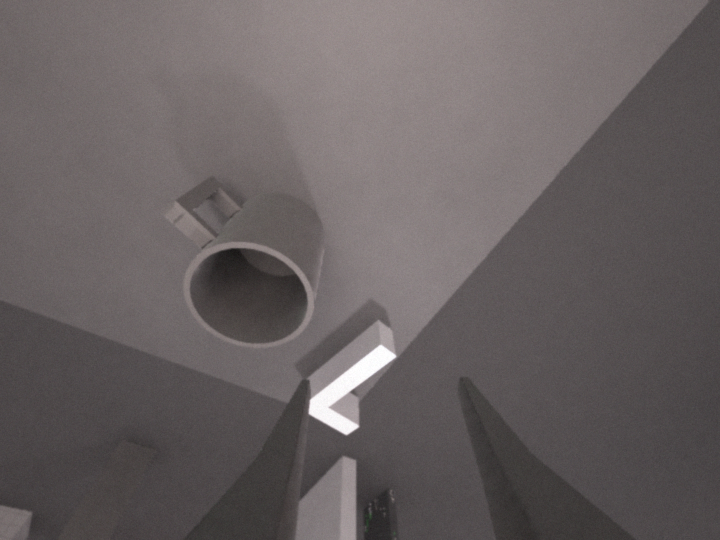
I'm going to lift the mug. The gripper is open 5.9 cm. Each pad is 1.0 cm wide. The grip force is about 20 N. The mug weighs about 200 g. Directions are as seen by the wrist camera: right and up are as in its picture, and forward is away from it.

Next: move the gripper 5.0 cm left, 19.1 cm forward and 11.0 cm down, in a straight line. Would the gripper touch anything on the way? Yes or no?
No
